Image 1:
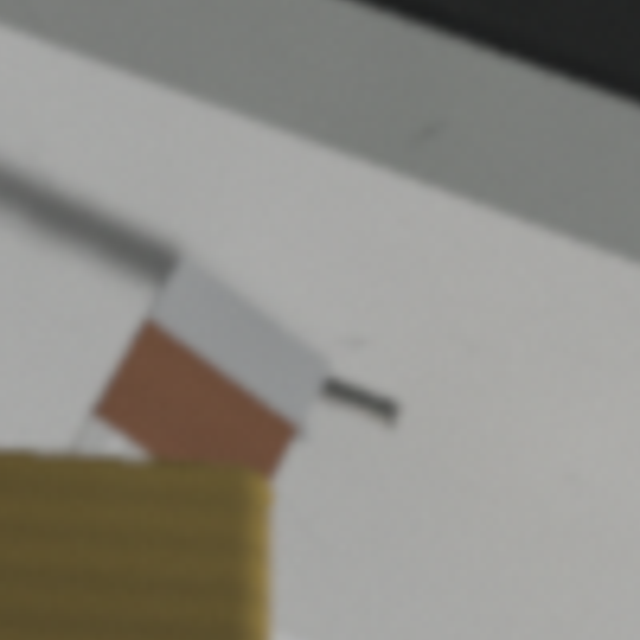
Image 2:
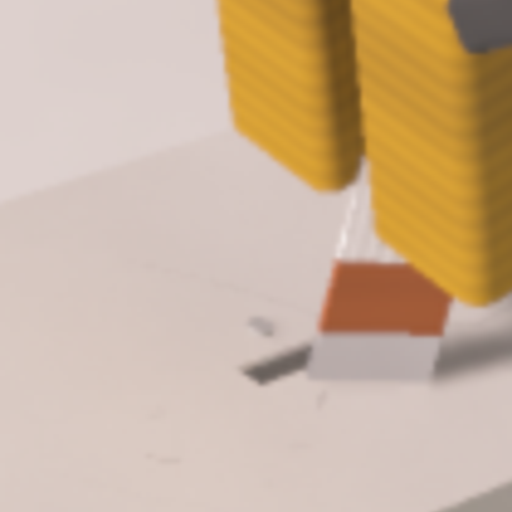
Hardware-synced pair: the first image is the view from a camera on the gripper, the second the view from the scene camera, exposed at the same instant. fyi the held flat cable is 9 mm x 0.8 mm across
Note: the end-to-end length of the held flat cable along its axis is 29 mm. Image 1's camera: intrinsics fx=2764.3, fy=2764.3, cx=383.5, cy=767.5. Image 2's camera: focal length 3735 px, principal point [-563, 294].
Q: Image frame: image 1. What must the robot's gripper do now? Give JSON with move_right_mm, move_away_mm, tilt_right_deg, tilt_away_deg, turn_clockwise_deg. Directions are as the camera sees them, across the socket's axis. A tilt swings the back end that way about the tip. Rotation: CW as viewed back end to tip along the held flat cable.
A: {"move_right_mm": 3.3, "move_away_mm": 3.6, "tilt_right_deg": 0, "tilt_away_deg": 0, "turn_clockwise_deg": -29}

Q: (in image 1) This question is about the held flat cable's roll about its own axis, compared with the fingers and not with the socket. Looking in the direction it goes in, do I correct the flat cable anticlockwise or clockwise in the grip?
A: anticlockwise

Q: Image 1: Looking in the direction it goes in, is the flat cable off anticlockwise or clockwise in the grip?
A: clockwise
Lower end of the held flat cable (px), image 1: [255, 312]
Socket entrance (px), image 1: [298, 378]
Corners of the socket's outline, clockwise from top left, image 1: [204, 330], [393, 403], [391, 426], [204, 353]
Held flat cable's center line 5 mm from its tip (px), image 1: [212, 391]
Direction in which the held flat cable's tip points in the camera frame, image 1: [0.39, -0.82, 0.43]
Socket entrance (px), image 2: [300, 357]
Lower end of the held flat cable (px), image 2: [367, 377]
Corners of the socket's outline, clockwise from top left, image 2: [241, 368], [338, 332], [358, 345], [261, 382]
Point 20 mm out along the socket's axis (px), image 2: [364, 118]
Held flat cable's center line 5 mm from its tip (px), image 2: [383, 319]
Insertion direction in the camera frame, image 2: [-0.10, 0.83, 0.54]
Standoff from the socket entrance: 0 mm
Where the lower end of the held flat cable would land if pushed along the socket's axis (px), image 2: [366, 379]
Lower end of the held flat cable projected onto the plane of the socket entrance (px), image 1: [257, 309]
